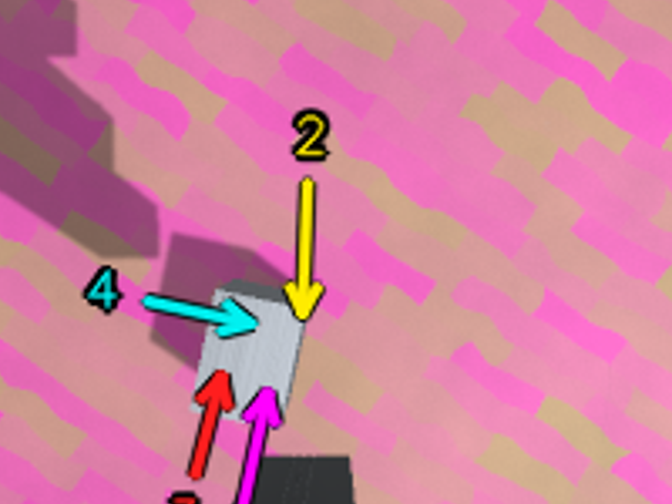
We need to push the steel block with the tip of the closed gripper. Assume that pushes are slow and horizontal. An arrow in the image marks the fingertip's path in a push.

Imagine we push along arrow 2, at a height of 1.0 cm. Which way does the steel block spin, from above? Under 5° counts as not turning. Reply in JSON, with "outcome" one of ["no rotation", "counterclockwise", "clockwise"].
{"outcome": "clockwise"}
